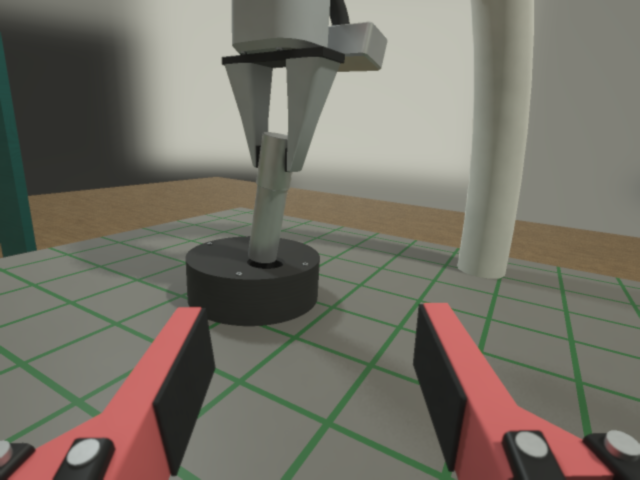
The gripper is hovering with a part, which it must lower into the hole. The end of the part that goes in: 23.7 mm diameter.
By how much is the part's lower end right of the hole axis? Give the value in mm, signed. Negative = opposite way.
-3
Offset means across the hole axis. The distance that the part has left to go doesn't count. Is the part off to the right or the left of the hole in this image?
The left
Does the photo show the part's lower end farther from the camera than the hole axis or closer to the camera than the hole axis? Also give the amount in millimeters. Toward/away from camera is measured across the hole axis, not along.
Unclear from this view: somewhere between 1 mm farther and 12 mm farther. A closer look or another angle would help.
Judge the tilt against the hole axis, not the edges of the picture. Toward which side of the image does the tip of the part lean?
Left
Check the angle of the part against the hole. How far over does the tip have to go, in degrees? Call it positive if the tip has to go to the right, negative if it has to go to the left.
+7°
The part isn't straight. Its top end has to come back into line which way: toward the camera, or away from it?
away
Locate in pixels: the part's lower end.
[262, 256]
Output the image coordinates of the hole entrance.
[266, 262]
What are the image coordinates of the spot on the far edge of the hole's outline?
[266, 256]
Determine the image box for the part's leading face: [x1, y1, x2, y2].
[247, 250, 276, 263]
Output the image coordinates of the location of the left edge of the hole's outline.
[249, 262]
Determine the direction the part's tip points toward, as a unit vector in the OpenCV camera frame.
[-0.19, 0.91, 0.37]
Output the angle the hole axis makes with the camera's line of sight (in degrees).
70°
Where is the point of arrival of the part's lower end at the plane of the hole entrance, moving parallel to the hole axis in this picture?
[262, 260]
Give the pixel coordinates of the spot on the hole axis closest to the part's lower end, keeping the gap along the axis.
[266, 257]
